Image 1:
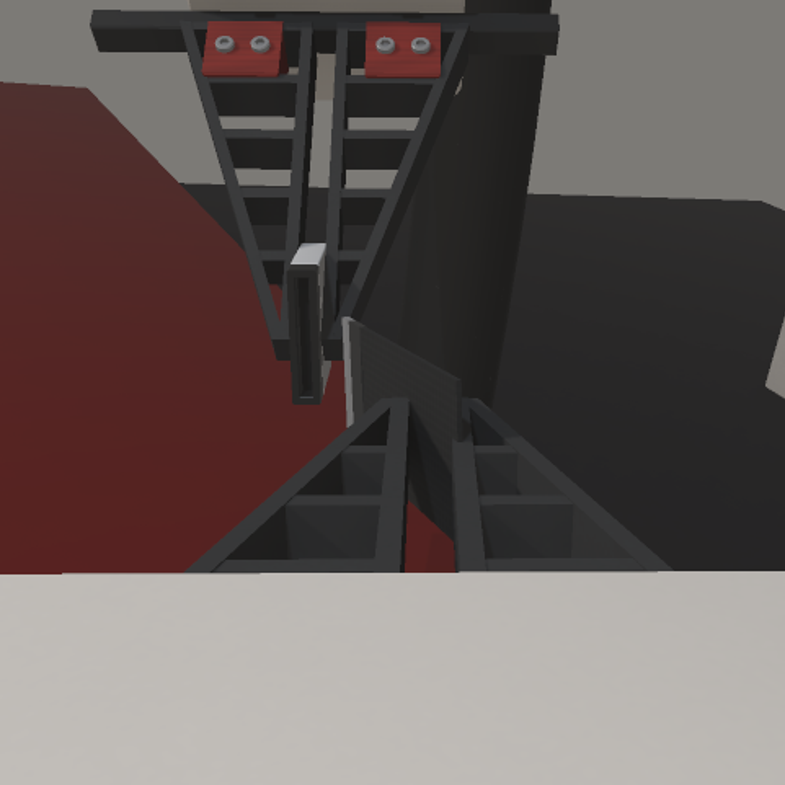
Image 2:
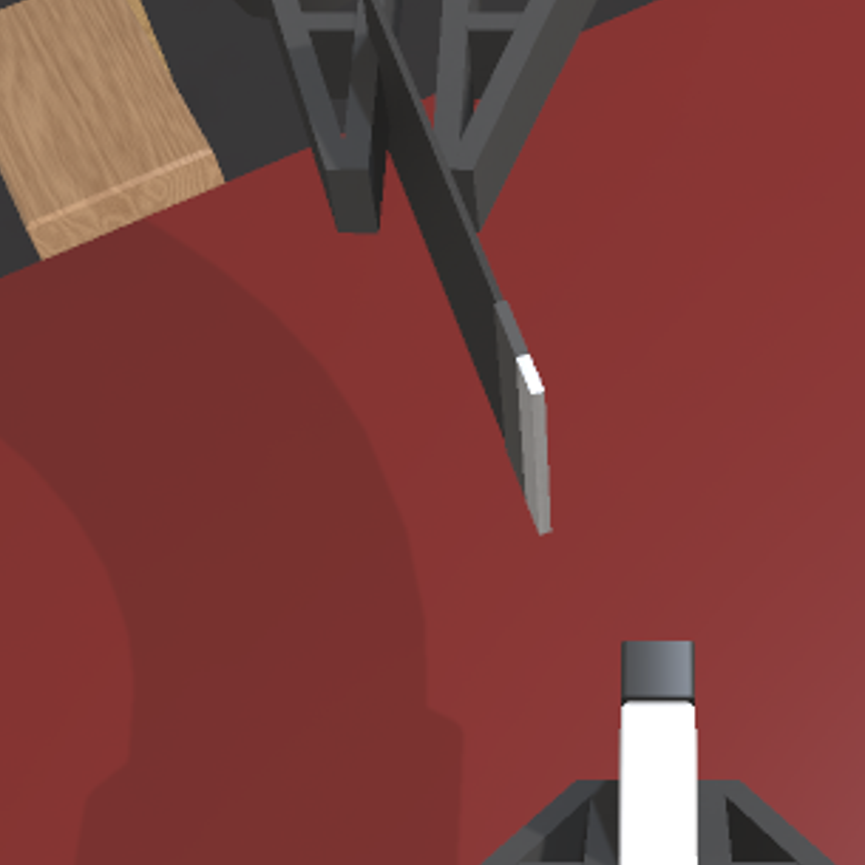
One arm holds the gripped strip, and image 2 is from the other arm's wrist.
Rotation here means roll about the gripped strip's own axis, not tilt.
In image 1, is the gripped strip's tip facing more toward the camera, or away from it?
away
